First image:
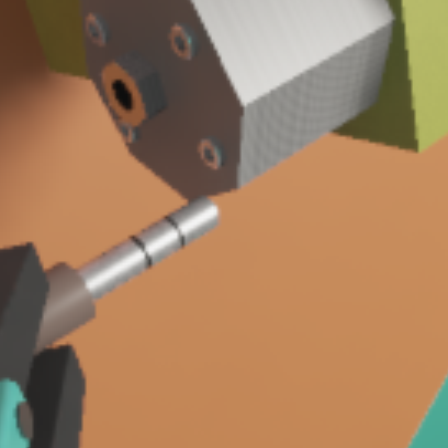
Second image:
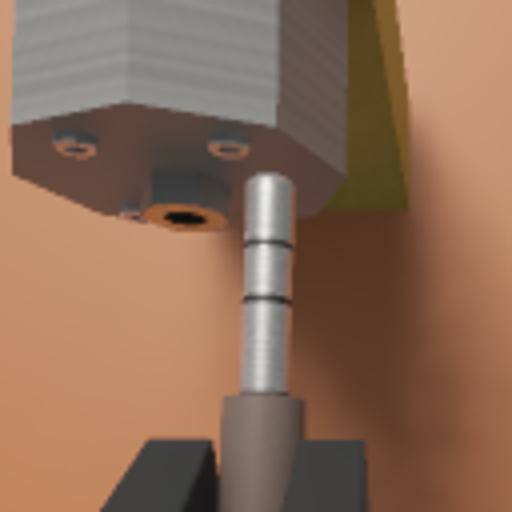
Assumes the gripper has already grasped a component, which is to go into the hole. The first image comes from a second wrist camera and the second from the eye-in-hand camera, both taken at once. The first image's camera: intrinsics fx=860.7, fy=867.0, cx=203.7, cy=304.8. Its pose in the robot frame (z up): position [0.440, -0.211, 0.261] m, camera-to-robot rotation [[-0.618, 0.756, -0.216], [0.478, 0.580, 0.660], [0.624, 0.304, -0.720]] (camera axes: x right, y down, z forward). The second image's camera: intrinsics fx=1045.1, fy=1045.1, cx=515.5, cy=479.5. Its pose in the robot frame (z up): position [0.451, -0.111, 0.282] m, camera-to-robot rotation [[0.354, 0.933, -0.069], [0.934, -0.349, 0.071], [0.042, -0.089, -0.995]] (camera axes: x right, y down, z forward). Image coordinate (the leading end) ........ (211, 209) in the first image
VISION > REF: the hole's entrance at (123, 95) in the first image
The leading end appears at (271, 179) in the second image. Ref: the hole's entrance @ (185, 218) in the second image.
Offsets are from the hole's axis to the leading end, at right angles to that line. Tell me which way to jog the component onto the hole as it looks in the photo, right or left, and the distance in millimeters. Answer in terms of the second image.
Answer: Left, 12 millimeters
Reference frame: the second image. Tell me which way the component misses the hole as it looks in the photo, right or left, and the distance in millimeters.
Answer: Right, 12 millimeters
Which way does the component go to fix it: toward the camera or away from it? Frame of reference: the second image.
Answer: Away from the camera, 27 mm.
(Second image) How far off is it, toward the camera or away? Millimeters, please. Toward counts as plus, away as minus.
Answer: +27 mm
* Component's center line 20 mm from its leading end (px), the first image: (124, 262)
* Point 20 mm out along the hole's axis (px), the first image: (36, 140)
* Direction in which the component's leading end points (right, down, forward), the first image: [0.75, -0.49, 0.44]
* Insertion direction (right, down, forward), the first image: [0.74, -0.51, 0.43]
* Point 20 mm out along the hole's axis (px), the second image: (183, 344)
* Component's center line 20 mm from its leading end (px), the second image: (266, 326)
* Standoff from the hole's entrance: 3 mm
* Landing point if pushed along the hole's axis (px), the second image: (271, 160)
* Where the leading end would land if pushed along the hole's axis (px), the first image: (222, 202)
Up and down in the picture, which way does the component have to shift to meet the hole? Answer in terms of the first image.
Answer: Up
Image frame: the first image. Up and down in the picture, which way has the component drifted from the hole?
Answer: Down
